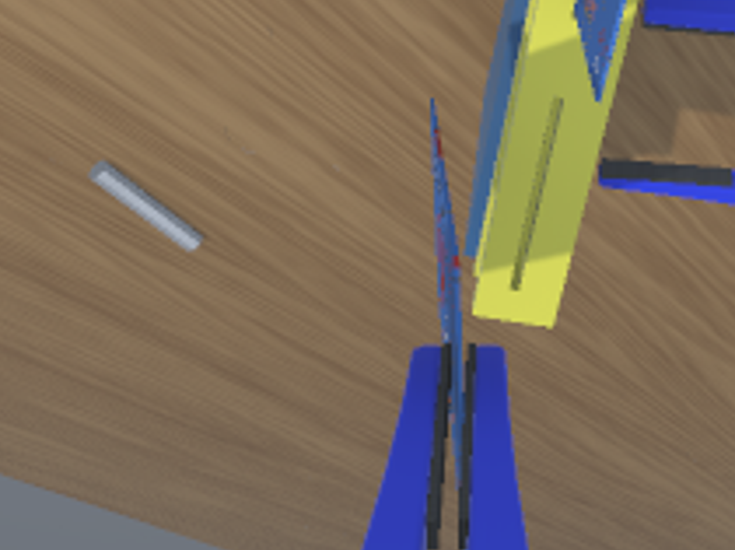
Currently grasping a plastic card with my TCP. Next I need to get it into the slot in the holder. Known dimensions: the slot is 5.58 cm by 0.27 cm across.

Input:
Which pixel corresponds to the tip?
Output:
(436, 206)

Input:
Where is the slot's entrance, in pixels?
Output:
(535, 199)

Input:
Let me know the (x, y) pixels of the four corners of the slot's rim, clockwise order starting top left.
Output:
(553, 96), (564, 98), (519, 290), (509, 289)

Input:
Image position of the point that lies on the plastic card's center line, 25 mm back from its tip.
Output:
(441, 250)

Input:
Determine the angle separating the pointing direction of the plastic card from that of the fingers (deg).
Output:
9

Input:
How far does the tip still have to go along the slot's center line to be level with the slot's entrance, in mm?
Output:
10.9 mm

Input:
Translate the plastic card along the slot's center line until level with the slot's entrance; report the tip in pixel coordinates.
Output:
(439, 186)

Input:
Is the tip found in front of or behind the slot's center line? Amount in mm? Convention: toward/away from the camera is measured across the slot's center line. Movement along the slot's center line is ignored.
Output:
2.8 mm in front

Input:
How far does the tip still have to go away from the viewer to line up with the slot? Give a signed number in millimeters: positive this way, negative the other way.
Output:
2.8

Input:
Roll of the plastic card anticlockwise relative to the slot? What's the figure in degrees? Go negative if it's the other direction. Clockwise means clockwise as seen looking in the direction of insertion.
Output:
11

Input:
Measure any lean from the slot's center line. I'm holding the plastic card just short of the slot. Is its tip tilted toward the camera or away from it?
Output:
Away from the camera.

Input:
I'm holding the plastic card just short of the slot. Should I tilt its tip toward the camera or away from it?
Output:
Toward the camera.

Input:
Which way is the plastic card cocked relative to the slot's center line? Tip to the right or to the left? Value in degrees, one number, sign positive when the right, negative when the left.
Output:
-6

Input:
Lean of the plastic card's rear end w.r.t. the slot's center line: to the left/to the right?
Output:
Right
